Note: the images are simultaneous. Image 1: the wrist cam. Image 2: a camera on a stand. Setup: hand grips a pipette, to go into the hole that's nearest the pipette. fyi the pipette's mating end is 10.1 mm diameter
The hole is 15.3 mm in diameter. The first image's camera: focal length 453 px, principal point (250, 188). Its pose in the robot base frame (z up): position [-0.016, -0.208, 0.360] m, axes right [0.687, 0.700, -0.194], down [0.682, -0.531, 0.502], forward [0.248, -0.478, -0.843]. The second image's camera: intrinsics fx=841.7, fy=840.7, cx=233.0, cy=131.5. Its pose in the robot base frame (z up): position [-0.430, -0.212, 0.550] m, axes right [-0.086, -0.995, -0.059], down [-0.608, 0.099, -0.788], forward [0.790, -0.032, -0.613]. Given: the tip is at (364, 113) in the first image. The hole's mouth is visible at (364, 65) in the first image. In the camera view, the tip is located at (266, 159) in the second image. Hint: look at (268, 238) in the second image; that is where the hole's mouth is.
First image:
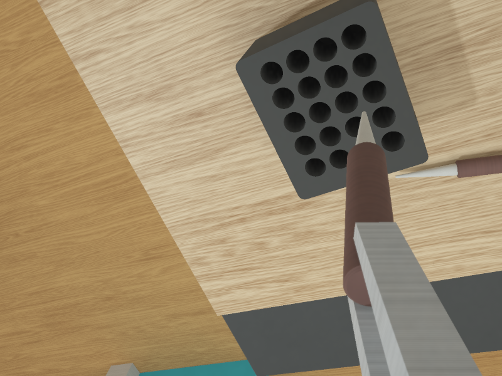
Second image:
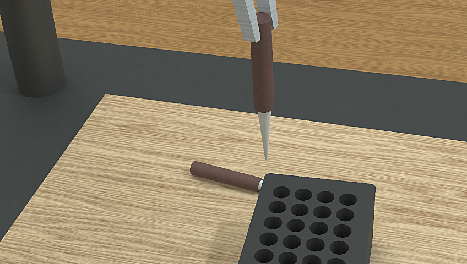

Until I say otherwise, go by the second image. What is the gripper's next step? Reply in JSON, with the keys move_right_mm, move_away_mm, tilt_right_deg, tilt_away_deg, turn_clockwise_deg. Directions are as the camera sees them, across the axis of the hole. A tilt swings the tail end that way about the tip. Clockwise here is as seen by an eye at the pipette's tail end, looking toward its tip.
{"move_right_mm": -1.2, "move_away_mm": 0.9, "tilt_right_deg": 0, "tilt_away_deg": 0, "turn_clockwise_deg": 0}
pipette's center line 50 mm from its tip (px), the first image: (366, 160)
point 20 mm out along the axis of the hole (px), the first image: (364, 74)
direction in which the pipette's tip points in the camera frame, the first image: [0.19, -0.50, 0.84]
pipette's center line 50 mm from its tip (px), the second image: (264, 105)
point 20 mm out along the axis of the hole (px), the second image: (267, 221)
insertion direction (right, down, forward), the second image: [0.06, 0.79, 0.61]
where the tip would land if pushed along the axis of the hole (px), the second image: (270, 239)
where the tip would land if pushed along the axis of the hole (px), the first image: (361, 65)
